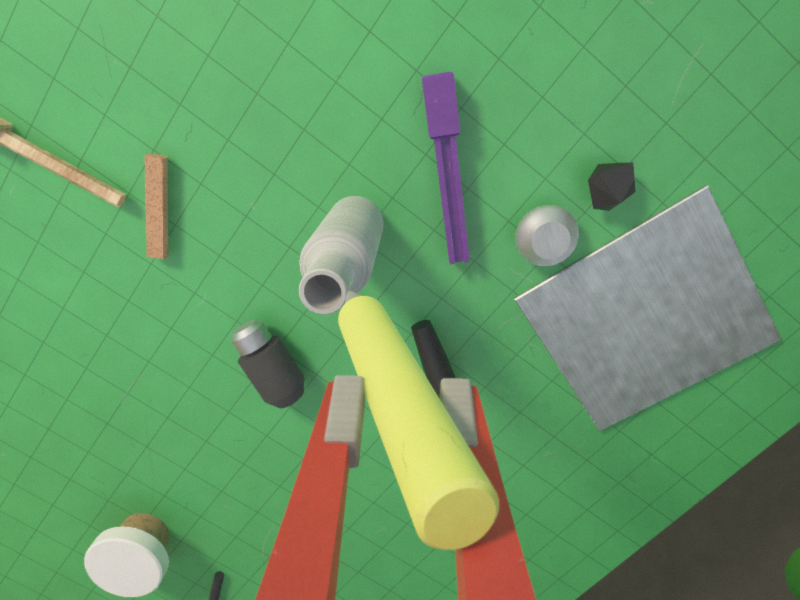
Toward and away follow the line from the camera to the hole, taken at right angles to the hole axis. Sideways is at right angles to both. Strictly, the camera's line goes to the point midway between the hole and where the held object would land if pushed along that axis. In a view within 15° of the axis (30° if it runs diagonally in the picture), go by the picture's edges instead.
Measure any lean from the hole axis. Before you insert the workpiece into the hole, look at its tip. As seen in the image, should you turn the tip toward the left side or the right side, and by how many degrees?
The right side, 15.1 degrees
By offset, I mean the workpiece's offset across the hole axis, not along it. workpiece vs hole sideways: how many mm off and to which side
8.2 mm, right
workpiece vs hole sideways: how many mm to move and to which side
8.2 mm, left
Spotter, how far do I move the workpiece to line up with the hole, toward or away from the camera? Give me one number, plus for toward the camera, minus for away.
-4.3 mm
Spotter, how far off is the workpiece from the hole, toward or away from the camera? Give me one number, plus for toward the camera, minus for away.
+4.3 mm
